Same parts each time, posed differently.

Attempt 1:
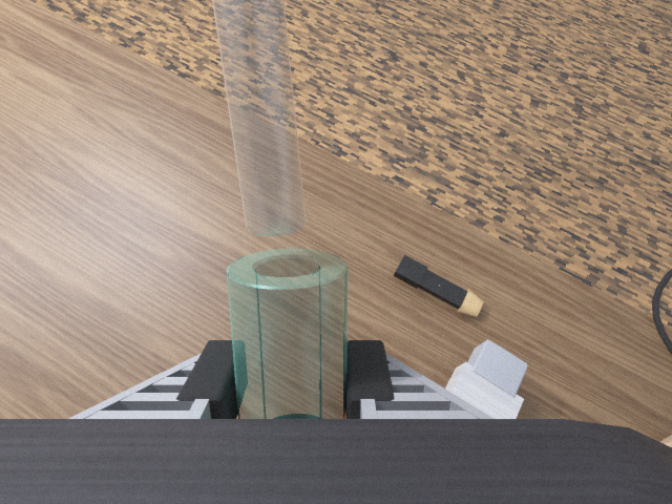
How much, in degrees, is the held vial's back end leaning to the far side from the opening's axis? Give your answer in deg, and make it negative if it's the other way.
-2

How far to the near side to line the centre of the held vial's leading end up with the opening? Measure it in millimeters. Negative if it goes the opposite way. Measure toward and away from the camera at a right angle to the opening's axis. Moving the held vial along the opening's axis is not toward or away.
2.6
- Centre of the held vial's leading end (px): [276, 228]
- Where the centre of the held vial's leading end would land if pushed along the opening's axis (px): [278, 261]
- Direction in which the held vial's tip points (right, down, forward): [0.07, 0.94, 0.33]

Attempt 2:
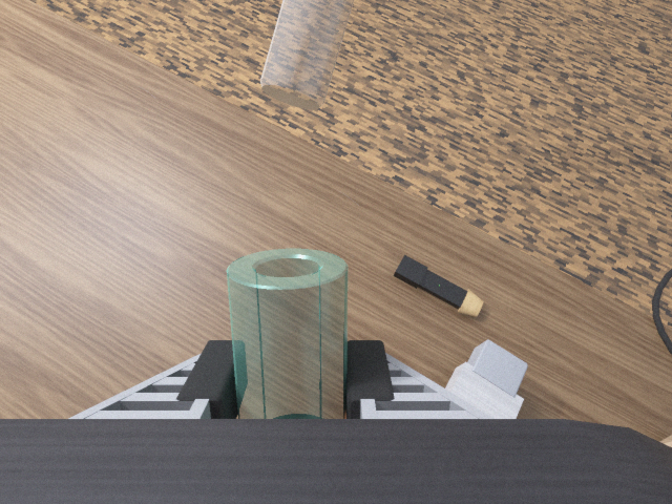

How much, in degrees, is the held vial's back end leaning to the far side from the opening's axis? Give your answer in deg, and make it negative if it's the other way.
12

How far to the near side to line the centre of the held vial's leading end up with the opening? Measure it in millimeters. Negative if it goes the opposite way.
0.8
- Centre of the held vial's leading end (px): [291, 97]
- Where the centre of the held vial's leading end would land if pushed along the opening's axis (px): [295, 263]
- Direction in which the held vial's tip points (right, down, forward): [-0.29, 0.96, 0.06]

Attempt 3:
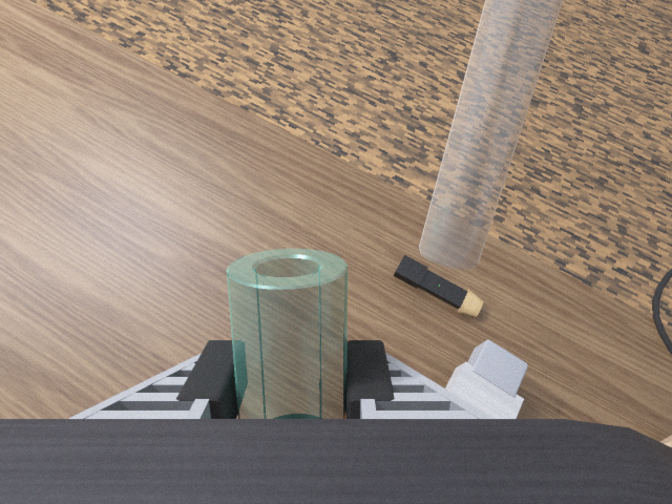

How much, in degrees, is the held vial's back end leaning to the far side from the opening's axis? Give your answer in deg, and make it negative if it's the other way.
-1

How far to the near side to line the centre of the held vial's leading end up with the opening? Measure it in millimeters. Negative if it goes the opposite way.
2.5
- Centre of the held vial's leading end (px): [446, 259]
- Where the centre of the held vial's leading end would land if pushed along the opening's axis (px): [446, 264]
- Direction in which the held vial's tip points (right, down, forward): [-0.19, 0.93, 0.31]

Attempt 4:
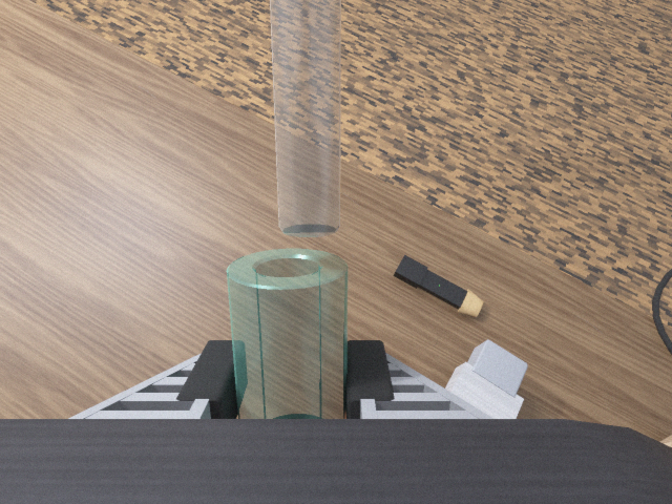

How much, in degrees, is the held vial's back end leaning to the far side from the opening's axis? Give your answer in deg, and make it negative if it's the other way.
0

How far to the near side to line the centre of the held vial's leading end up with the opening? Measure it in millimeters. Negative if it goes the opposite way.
-0.4
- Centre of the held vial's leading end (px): [309, 230]
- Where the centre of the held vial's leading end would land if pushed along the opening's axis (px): [310, 265]
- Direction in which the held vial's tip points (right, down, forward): [0.00, 0.96, 0.29]

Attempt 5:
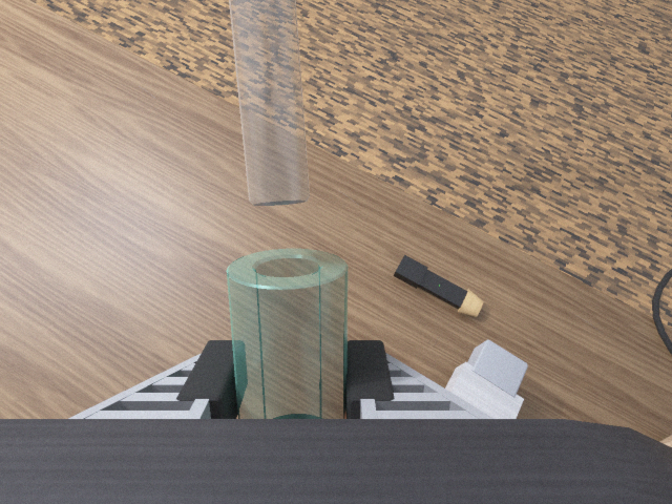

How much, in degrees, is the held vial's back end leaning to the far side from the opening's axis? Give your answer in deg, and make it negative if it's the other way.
6

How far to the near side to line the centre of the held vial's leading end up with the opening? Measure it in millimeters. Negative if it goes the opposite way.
2.6
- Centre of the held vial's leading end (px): [280, 202]
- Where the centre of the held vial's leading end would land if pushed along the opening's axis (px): [282, 261]
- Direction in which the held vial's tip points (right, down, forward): [0.06, 0.98, 0.20]

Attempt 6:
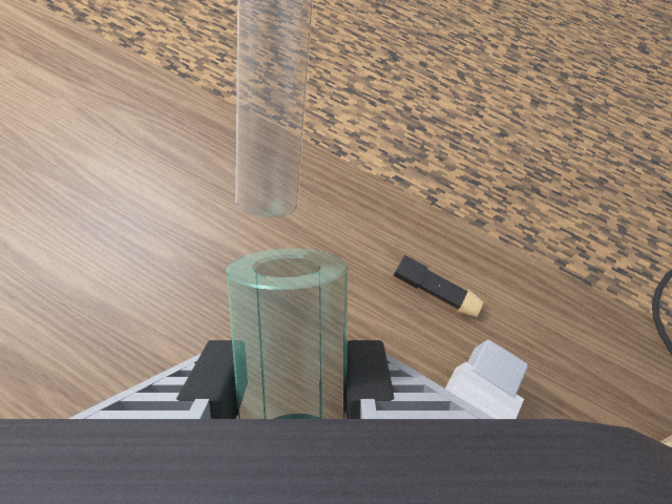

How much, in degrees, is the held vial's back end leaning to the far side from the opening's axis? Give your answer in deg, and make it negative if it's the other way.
-9

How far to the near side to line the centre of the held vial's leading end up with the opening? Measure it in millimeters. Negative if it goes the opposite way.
2.2
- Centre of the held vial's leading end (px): [266, 207]
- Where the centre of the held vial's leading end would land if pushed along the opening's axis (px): [269, 262]
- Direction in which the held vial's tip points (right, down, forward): [-0.11, 0.90, 0.42]

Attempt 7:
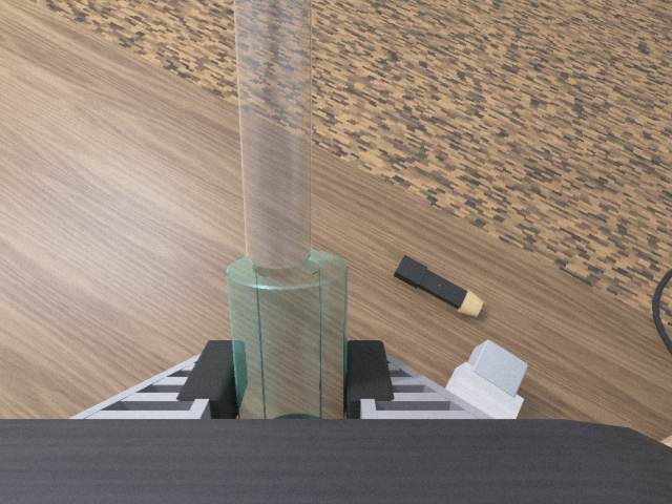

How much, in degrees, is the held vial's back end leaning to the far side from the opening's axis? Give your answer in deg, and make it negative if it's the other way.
-2

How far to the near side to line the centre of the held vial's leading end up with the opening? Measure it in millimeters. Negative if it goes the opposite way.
-5.3
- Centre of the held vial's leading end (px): [279, 258]
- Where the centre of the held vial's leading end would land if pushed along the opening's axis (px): [279, 274]
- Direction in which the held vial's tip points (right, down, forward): [-0.02, 0.95, 0.32]

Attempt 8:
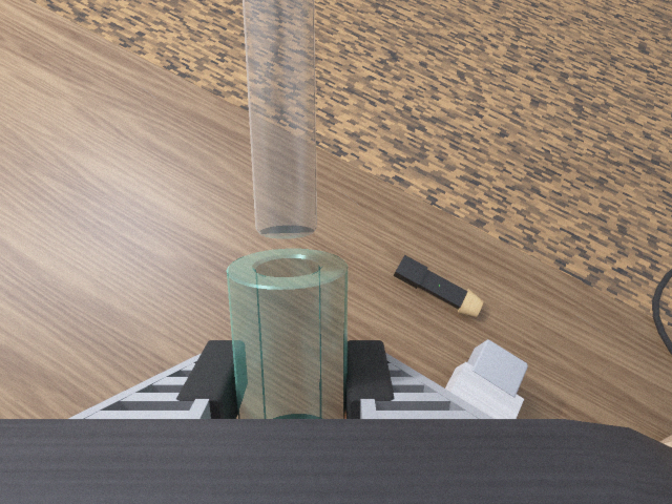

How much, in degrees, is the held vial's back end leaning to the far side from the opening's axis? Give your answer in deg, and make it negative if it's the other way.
0

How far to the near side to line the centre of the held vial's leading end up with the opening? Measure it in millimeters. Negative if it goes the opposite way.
0.0
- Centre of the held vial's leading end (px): [286, 231]
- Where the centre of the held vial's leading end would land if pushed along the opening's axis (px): [287, 264]
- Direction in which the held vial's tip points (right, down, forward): [0.00, 0.96, 0.29]
